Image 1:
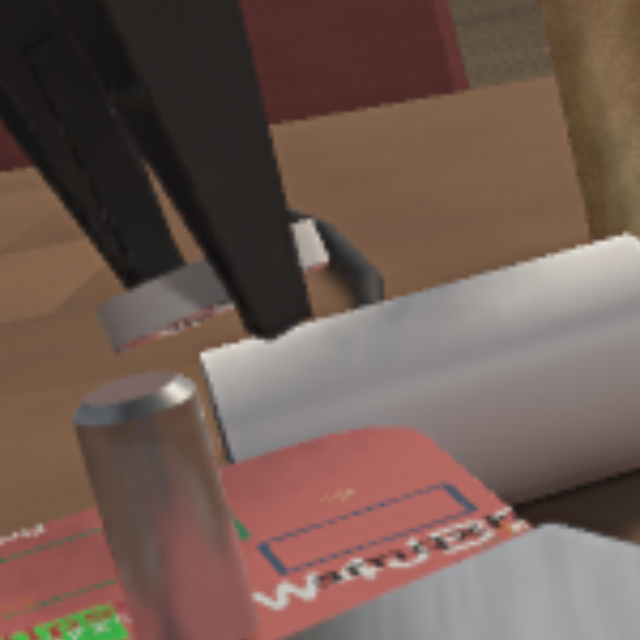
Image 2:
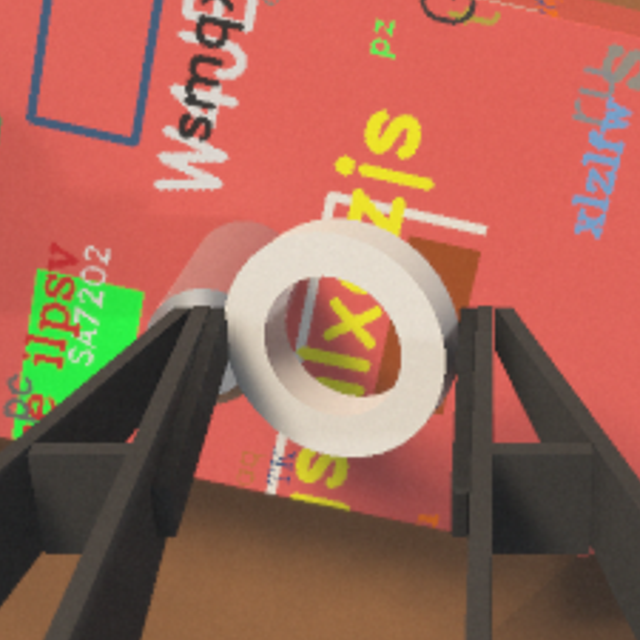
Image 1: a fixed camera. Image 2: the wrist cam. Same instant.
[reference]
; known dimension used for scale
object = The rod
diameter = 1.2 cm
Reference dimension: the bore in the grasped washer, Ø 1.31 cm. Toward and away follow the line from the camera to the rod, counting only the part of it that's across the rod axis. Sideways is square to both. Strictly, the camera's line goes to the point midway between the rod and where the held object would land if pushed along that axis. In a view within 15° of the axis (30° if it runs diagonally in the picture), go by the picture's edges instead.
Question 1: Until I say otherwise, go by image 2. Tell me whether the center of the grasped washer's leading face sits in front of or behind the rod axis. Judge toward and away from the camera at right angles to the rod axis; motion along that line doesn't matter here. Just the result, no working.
in front
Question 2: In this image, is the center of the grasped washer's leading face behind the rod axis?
no
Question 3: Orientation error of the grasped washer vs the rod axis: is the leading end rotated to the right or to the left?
right
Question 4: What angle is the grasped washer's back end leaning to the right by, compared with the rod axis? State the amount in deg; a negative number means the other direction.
-15
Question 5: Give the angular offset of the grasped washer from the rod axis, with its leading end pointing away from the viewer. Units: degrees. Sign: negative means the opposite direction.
-9
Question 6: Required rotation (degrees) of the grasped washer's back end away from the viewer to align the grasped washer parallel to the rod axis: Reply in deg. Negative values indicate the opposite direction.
-9
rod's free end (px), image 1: (129, 387)
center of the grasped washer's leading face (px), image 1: (223, 308)
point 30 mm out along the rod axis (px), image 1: (44, 85)
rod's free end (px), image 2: (203, 352)
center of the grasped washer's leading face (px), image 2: (351, 329)
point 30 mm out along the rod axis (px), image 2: (132, 487)
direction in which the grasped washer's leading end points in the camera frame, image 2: [0.30, -0.31, 0.90]
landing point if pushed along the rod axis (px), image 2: (359, 301)
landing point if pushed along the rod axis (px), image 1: (245, 391)
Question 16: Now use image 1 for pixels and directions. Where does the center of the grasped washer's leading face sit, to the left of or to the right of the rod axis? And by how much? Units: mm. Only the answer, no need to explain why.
right, 10 mm
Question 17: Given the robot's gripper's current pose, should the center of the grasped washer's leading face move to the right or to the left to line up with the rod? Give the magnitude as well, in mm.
left, 10 mm
